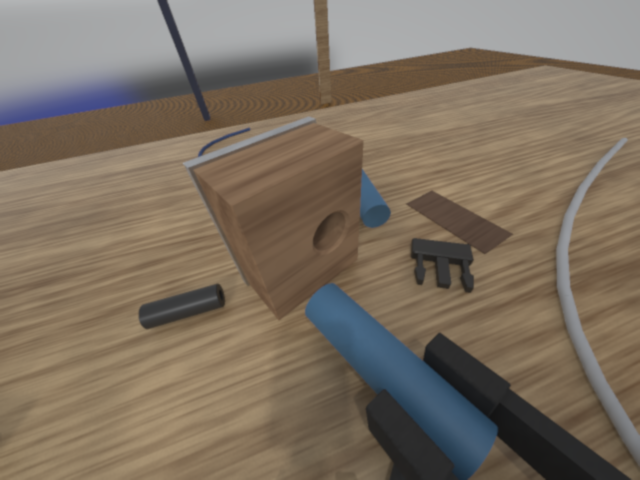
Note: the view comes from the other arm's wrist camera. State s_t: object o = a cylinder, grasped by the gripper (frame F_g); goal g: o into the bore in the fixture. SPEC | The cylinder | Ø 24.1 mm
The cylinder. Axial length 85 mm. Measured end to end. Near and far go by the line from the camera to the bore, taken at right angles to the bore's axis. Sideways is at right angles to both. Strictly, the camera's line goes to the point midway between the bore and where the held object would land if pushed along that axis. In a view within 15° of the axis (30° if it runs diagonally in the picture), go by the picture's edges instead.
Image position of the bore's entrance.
(332, 233)
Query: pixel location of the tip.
(321, 300)
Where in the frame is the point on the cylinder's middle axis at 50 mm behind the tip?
(395, 373)
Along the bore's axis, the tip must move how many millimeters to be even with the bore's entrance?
18.2 mm
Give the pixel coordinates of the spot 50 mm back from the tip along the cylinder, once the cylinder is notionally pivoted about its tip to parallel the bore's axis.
(395, 373)
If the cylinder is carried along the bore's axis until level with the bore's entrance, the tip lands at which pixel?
(302, 281)
